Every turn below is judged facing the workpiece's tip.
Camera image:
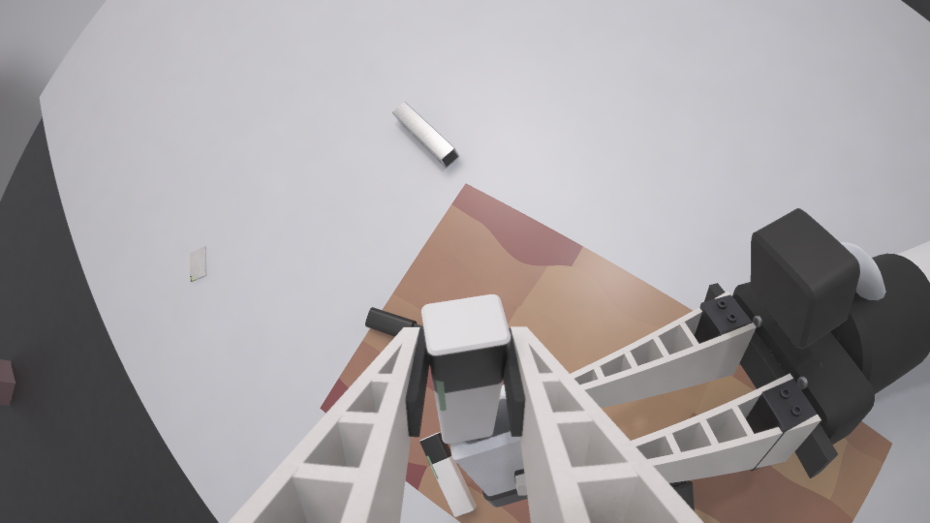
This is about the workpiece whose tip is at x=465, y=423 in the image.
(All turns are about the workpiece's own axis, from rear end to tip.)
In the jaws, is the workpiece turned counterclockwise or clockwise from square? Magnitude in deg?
Clockwise, 10 degrees

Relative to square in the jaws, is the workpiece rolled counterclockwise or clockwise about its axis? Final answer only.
Clockwise
